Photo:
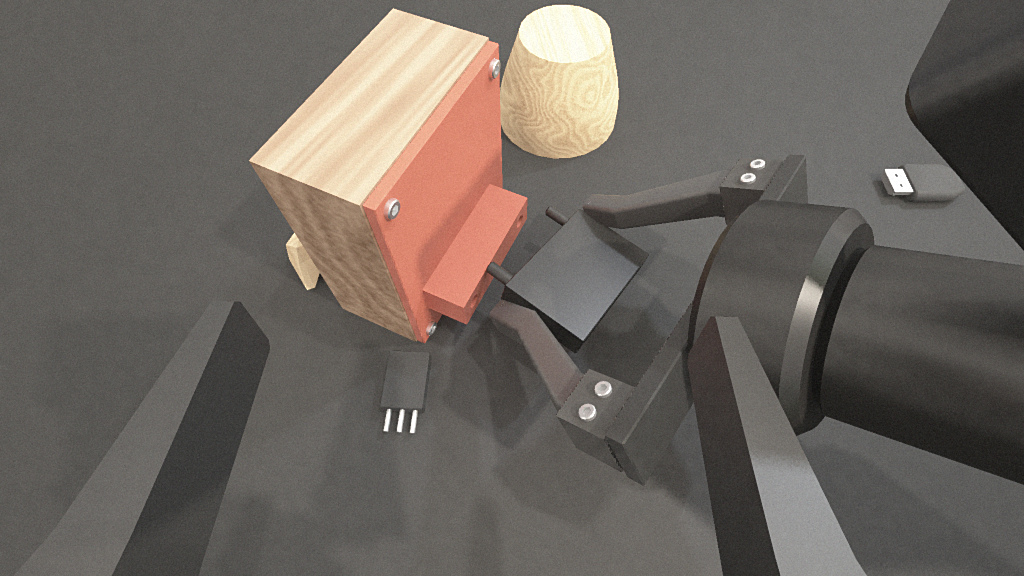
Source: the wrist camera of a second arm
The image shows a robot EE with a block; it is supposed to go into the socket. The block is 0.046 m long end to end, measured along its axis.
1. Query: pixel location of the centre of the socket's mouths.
x=498, y=259
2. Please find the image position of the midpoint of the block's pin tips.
x=520, y=236
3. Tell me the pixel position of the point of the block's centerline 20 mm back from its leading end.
x=560, y=264
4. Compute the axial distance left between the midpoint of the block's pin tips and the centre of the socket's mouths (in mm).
4 mm
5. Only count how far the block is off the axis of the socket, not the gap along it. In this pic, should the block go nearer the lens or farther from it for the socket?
Nearer
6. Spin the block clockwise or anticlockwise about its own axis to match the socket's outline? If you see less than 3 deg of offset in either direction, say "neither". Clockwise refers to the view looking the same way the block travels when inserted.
anticlockwise
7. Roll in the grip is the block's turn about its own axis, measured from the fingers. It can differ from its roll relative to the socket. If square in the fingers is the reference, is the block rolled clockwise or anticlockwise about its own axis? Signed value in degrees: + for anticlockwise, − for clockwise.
-11
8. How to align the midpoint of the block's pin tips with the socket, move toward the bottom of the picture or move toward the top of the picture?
down
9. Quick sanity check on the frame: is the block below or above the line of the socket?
Above
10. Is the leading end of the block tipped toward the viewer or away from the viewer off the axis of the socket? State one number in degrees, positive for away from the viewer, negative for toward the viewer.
1
